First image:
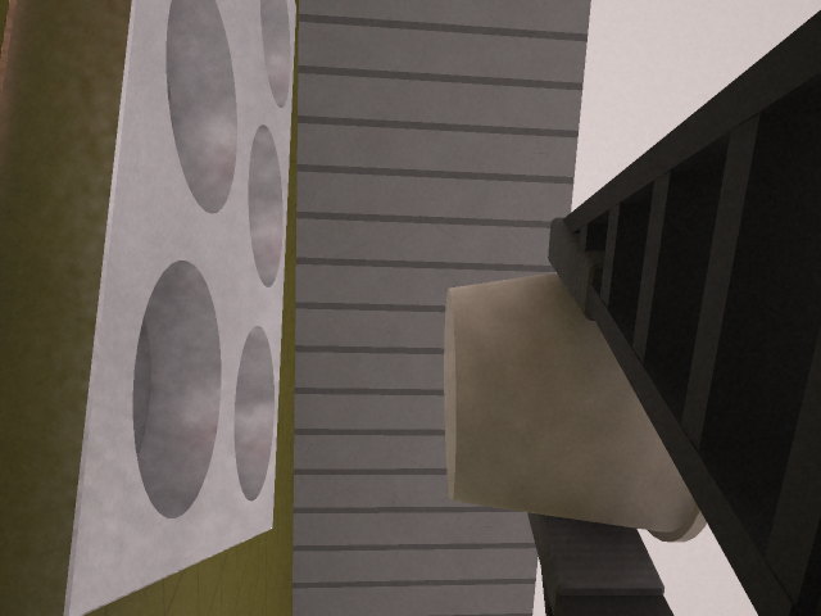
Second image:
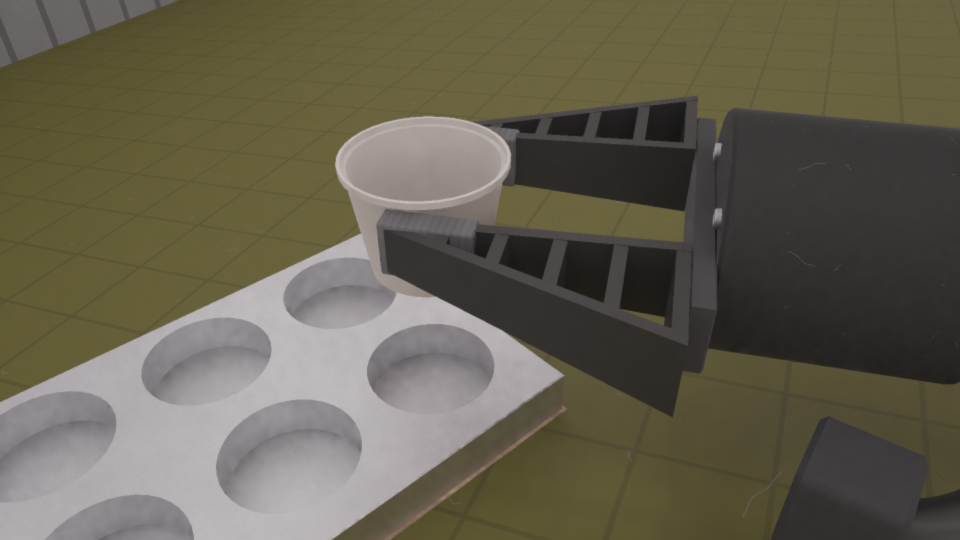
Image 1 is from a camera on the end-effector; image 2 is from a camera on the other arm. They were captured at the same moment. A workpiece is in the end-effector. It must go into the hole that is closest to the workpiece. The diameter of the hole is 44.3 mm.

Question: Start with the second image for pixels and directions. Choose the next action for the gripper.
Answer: It's lined up and straight, so push it straight in.
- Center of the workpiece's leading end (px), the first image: (449, 392)
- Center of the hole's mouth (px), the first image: (185, 386)
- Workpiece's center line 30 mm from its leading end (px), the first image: (622, 391)
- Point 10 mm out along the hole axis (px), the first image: (242, 386)
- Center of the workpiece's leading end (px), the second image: (430, 260)
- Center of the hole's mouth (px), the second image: (430, 366)
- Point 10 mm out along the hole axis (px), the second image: (429, 344)
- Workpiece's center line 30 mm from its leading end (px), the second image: (424, 176)
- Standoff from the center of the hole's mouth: 46.2 mm
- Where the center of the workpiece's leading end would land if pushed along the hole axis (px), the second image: (436, 366)
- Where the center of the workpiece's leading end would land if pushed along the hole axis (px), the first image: (181, 392)
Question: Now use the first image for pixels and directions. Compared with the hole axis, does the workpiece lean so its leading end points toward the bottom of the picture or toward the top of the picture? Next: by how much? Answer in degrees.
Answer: 0°
